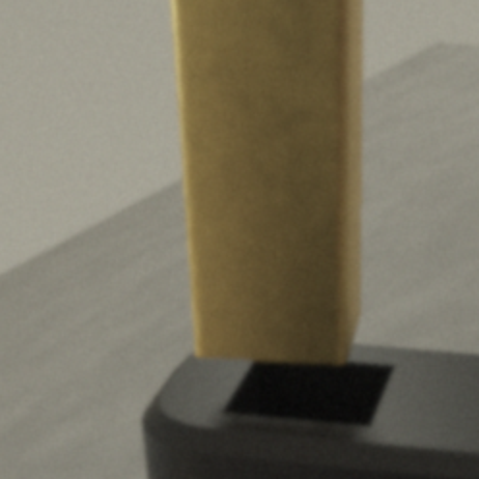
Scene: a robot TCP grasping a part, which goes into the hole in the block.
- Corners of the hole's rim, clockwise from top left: [257, 353], [395, 365], [370, 427], [220, 413]
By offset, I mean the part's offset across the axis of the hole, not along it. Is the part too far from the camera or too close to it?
Too close to the camera, by 1 mm.
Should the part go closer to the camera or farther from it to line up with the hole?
Farther
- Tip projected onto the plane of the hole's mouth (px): [282, 397]
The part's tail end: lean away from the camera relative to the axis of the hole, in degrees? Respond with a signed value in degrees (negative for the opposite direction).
2
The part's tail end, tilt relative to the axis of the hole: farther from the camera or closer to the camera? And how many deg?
2° farther
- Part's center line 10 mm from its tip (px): [276, 178]
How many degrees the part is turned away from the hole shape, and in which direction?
5° counterclockwise
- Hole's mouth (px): [311, 388]
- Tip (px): [281, 333]
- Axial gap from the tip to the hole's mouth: 5 mm
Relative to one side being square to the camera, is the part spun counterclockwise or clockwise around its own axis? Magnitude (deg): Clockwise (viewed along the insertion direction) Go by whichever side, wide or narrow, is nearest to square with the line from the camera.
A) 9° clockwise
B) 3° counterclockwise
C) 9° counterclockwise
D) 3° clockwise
A
